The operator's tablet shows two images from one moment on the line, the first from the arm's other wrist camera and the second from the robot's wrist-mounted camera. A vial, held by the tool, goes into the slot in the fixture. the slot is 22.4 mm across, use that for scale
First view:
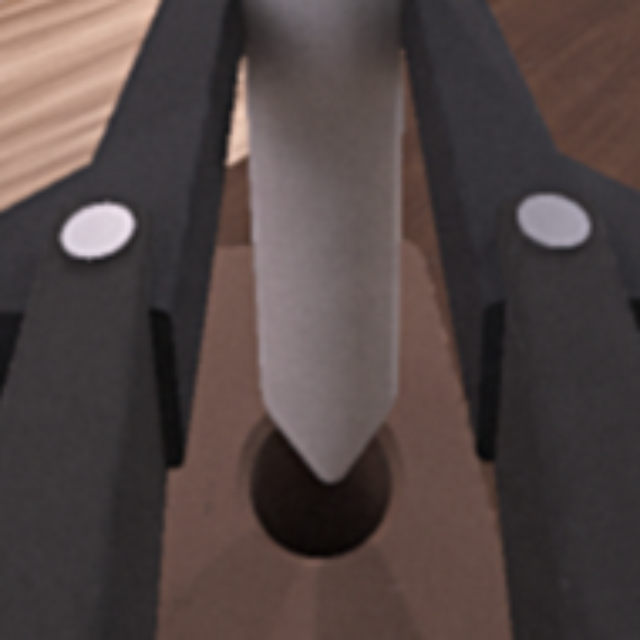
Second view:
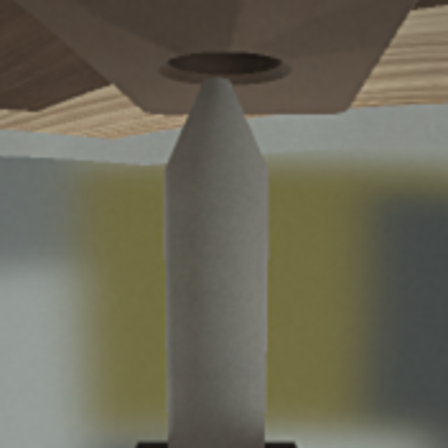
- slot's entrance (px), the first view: (320, 470)
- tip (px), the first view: (331, 464)
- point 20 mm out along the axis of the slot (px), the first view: (318, 375)
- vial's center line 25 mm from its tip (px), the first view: (328, 341)
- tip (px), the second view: (216, 80)
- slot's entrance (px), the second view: (224, 70)
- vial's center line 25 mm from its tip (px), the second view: (216, 205)
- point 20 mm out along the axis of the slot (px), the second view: (224, 167)
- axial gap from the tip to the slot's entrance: 2.5 mm
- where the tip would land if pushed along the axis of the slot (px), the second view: (216, 69)
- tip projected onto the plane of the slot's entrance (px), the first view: (331, 475)

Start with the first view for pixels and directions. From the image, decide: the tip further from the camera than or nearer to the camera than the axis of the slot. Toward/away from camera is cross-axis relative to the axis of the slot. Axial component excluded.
nearer
